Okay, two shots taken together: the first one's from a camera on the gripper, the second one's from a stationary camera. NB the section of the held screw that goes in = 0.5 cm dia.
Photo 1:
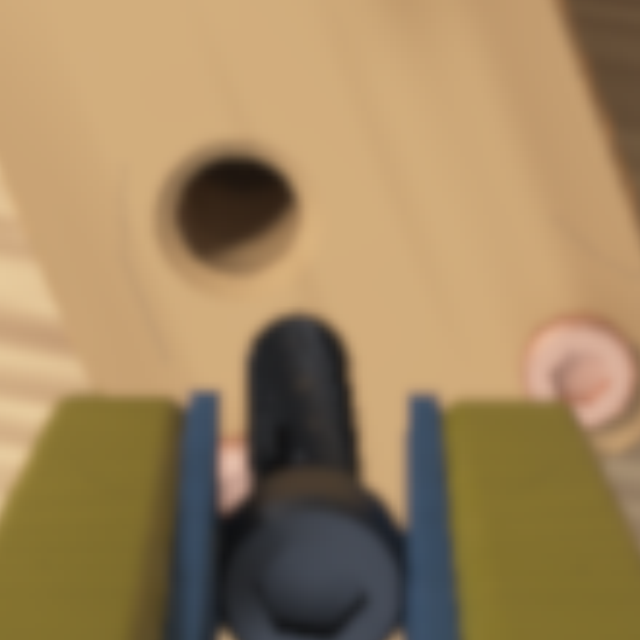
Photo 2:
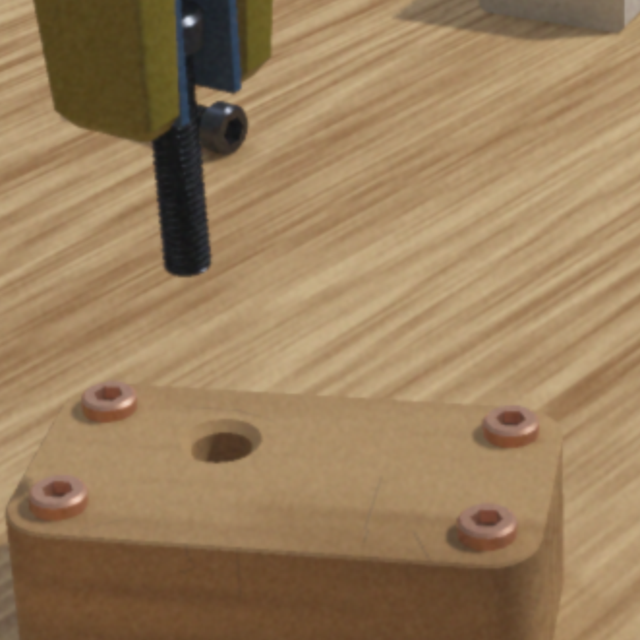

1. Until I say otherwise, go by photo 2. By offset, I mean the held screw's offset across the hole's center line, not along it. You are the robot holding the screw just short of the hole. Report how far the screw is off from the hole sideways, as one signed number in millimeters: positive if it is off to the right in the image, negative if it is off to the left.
-2 mm
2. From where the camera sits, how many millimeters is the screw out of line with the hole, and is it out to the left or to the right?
2 mm, to the left
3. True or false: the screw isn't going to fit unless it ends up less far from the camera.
False
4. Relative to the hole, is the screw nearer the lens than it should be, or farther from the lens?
Nearer
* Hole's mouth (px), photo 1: (237, 220)
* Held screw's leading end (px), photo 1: (297, 361)
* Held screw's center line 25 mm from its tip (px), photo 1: (310, 563)
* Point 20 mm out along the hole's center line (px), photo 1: (228, 341)
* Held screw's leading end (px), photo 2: (188, 266)
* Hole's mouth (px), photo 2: (221, 440)
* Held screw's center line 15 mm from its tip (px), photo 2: (175, 133)
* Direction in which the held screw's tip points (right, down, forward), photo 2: [0.04, 0.90, 0.43]
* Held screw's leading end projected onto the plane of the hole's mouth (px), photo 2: (202, 455)
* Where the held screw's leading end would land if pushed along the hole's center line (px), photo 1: (301, 224)
